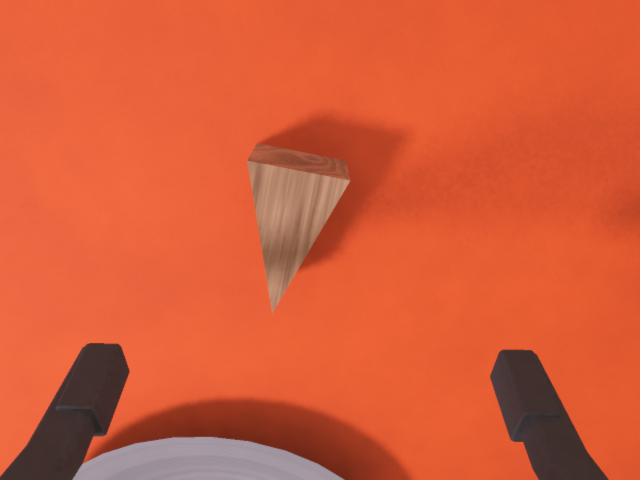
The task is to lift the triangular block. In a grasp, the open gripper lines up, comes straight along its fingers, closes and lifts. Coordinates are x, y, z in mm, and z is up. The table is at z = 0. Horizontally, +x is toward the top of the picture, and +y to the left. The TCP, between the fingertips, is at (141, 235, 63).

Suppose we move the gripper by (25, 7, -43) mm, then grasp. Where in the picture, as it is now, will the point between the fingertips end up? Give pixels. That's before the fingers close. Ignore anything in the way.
(292, 224)

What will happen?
It's held firmly, and lifts cleanly.

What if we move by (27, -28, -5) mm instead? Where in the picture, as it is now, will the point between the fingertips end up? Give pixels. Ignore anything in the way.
(413, 267)

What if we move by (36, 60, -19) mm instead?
(105, 218)

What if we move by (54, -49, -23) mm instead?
(479, 157)

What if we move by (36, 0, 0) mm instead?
(309, 246)

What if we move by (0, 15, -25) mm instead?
(267, 314)

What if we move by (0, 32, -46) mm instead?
(224, 285)

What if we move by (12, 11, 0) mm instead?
(271, 326)

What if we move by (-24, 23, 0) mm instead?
(235, 426)
